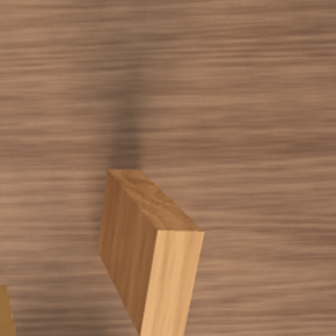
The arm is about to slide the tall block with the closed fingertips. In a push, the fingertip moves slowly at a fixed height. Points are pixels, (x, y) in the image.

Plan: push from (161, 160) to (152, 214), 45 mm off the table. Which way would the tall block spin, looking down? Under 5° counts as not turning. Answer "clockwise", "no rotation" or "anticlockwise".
no rotation
